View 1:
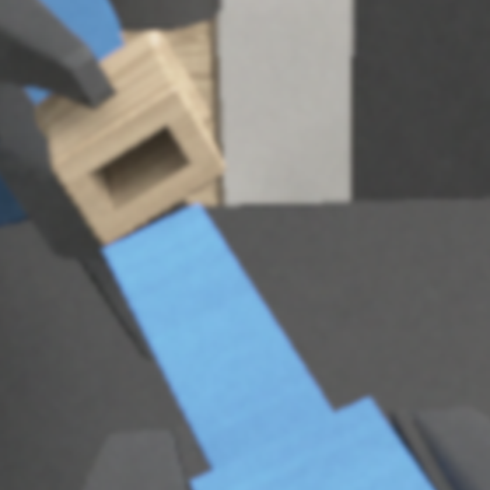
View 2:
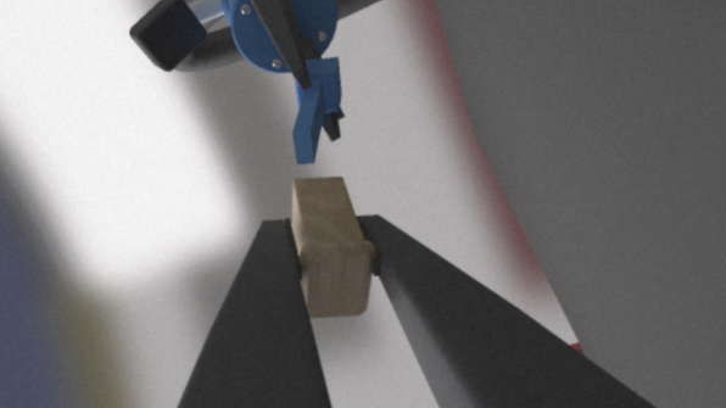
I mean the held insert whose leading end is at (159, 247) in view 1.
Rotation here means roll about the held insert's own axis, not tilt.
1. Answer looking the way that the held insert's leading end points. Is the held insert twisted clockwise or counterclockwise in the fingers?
Counterclockwise
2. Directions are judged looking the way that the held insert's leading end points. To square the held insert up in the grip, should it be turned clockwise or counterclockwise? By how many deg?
19° clockwise
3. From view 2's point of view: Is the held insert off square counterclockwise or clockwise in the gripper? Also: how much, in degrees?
19° clockwise
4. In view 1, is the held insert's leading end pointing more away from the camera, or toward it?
Away
